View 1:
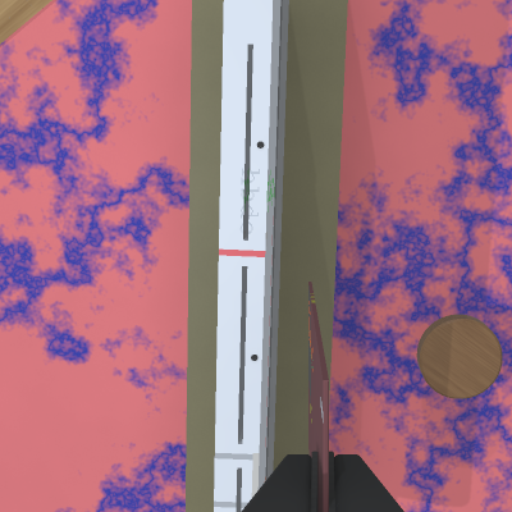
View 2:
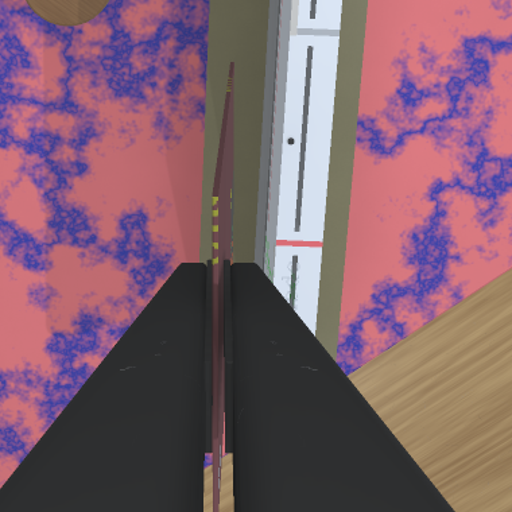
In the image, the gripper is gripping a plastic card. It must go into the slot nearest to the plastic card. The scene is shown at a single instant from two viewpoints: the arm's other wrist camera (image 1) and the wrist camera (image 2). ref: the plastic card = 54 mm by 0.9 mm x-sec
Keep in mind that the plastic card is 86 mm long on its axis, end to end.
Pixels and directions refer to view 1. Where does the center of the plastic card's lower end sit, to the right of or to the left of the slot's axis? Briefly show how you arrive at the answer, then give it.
Tip at (310, 380), slot at (242, 357)
Gap along the axis ≈ 20.6 mm
Pushed straight in, it lands at (311, 359)
Its miss has a component of 67.7 px right
Scale that way ≈ 3.38 px/mm
Offset = 67.7 / 3.38 = 20.0 mm
So: Right
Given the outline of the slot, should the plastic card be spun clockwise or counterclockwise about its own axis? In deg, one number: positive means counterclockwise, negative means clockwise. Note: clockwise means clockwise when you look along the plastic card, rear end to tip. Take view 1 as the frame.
-2
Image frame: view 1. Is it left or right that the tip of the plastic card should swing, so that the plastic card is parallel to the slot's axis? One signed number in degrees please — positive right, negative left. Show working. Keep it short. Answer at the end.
Tip at (310, 380)
50 mm back along its center line: (317, 454)
If it were straight, that would be at (306, 455)
The difference has a component of 10.5 px right
At about 4.91 px/mm, that's 10.5 / 4.91 = 2.1 mm
Its rear end leans asin(2.1 / 50) = 2° that way, so its tip points left
So: 2
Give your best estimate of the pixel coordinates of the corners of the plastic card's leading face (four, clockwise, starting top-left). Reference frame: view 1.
(308, 286), (311, 286), (312, 469), (308, 469)
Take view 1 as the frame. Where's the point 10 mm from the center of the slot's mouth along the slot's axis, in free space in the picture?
(238, 366)
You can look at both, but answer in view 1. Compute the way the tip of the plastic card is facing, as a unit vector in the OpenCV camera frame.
[-0.05, -0.17, 0.99]
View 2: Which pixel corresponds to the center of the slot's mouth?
(303, 141)
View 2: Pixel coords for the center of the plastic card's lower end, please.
(231, 164)
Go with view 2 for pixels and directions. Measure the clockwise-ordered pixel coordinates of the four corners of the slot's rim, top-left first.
(307, 49), (313, 49), (299, 229), (294, 228)
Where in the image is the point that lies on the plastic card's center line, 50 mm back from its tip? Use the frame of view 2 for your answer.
(224, 255)
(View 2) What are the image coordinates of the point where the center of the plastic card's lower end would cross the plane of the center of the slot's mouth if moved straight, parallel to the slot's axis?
(230, 139)
